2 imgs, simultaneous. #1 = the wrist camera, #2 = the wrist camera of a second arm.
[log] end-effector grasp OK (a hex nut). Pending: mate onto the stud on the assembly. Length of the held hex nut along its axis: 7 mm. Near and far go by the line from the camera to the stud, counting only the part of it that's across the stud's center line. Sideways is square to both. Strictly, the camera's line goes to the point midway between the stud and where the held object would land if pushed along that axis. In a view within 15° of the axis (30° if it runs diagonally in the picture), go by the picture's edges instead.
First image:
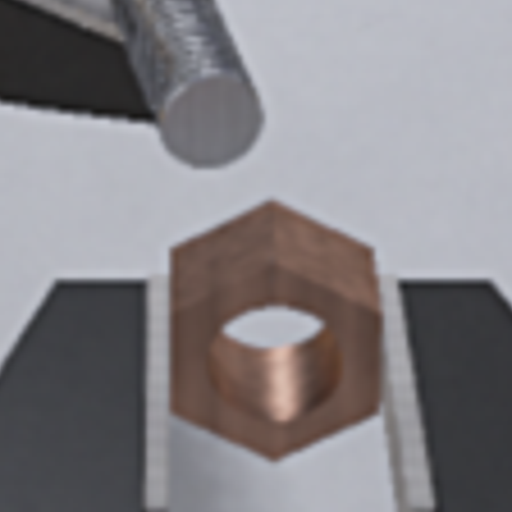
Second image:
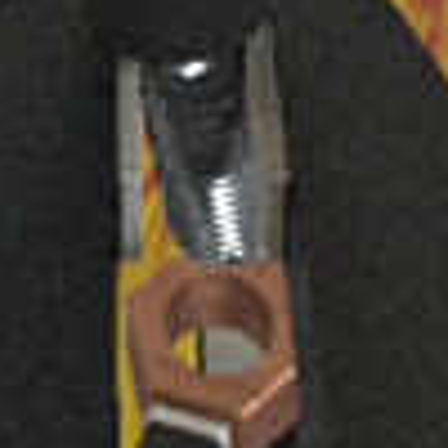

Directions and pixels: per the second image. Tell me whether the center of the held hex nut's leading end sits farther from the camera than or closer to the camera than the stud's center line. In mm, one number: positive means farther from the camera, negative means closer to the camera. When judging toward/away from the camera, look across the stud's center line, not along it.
+0.9

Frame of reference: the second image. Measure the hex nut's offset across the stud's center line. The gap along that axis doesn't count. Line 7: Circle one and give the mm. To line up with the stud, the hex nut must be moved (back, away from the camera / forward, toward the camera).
Forward, toward the camera, 0.9 mm

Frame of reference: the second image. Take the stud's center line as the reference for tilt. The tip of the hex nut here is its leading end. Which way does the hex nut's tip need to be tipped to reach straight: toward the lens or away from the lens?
Toward the lens, by 8°.

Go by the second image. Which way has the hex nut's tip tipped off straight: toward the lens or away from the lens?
Away from the lens, by 8°.

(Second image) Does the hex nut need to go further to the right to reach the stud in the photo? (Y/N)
Y

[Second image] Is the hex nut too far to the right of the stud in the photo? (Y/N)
N

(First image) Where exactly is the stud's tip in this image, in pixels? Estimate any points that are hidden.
(212, 123)

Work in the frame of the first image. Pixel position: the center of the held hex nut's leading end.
(271, 293)

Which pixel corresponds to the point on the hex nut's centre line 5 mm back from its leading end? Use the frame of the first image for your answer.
(274, 345)

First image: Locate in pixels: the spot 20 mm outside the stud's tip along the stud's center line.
(277, 282)

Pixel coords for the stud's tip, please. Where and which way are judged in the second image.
(223, 214)

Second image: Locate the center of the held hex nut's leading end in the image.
(218, 323)

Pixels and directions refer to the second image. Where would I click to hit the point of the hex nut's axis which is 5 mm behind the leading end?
(216, 362)

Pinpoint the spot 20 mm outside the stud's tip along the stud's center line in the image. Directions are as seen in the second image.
(246, 341)

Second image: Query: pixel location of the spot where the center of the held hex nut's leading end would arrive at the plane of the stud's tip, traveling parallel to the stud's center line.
(195, 207)

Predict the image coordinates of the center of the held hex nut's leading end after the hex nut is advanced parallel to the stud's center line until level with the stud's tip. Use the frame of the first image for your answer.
(212, 149)
